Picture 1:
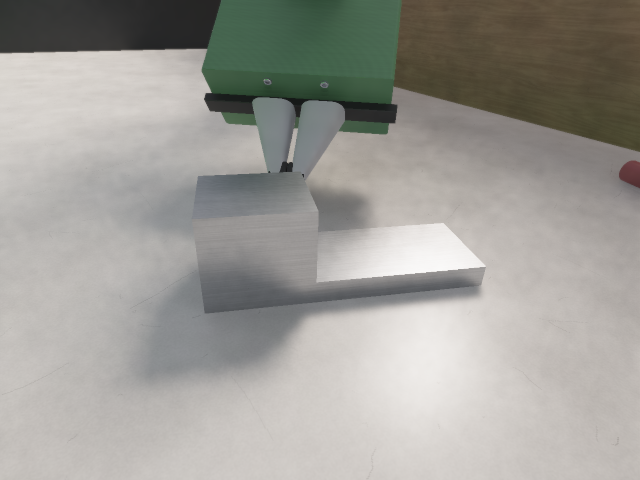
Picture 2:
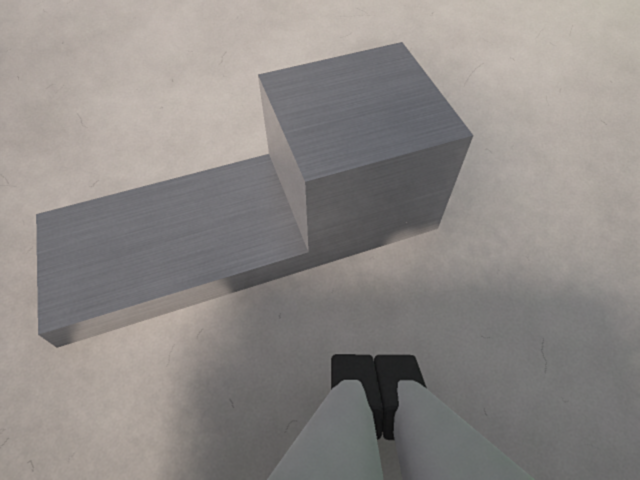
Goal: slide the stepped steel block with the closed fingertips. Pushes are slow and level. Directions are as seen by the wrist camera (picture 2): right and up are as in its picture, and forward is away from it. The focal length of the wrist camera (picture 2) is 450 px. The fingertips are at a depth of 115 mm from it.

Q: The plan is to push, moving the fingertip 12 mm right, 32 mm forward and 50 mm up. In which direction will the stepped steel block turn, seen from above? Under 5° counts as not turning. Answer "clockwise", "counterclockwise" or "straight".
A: counterclockwise

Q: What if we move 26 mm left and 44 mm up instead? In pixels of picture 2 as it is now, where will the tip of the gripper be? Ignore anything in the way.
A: (271, 194)

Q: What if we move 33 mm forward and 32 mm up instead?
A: (361, 241)

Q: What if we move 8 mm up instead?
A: (372, 335)

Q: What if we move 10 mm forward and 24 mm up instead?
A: (368, 270)

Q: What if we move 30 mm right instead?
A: (491, 368)
